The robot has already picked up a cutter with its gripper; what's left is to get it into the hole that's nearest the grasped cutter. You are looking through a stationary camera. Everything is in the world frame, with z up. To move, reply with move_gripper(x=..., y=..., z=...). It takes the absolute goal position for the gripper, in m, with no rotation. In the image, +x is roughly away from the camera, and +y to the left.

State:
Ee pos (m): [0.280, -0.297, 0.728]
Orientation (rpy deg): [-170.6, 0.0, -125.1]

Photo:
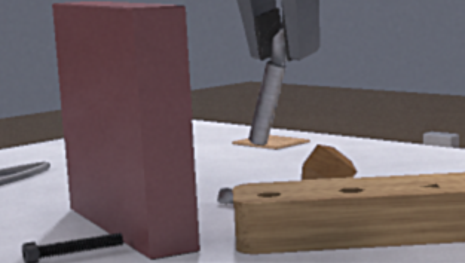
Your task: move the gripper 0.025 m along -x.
move_gripper(x=0.255, y=-0.297, z=0.728)
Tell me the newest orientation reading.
[-170.6, 0.0, -125.1]
